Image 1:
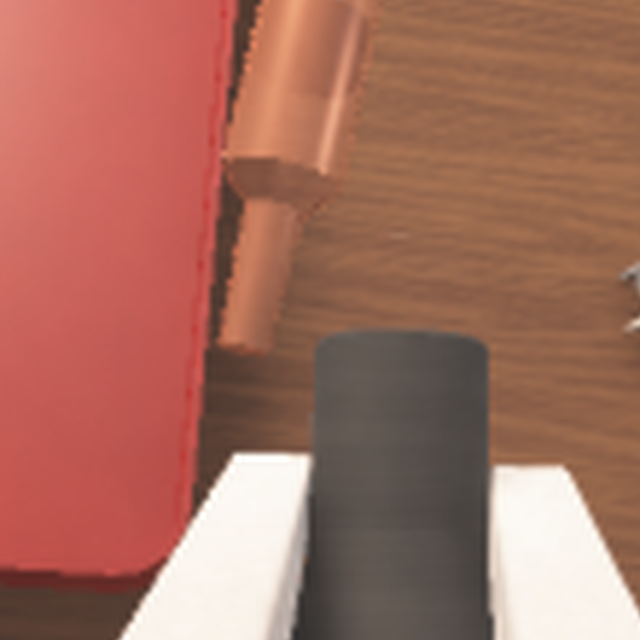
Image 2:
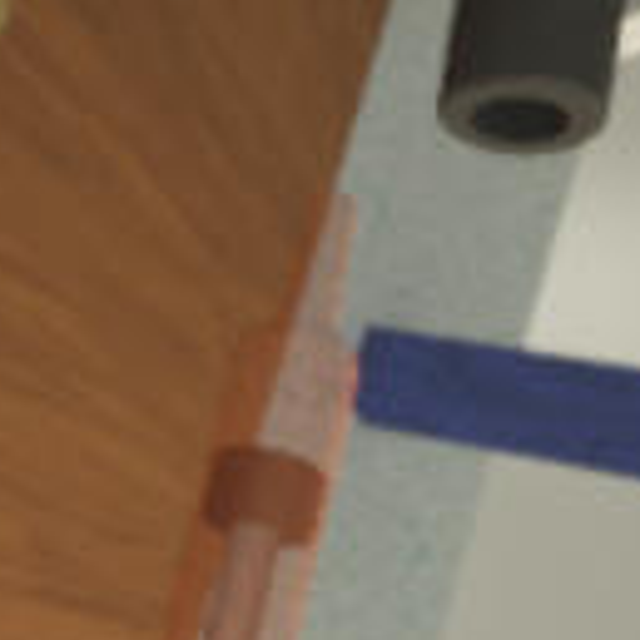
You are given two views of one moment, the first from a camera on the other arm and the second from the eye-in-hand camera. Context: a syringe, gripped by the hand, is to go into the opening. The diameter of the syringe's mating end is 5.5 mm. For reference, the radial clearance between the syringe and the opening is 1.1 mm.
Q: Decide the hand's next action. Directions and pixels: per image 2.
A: Tilt the syringe's tail end 2.5° right and 9.2° farther from the camera, pivoting on its tip. Move the syringe 14 mm right and 15 mm closer to the camera. Then slide it straight in.
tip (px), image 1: (243, 349)
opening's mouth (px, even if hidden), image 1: (401, 343)
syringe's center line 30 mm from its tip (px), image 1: (312, 43)
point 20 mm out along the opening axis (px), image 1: (407, 96)
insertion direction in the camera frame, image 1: [-0.03, 0.96, -0.27]
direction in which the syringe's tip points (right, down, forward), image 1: [-0.19, 0.94, -0.28]
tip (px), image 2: (334, 201)
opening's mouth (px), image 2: (519, 120)
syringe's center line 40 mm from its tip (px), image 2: (237, 610)
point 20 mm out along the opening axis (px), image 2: (478, 368)
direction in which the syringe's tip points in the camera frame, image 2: [0.24, -0.95, 0.21]
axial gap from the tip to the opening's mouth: 2 mm
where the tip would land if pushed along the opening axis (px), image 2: (337, 180)
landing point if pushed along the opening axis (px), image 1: (242, 373)
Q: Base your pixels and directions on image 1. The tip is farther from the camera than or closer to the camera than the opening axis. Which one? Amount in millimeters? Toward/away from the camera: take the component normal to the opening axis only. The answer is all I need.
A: farther, 17 mm
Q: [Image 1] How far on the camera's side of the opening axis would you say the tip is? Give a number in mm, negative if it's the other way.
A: -17
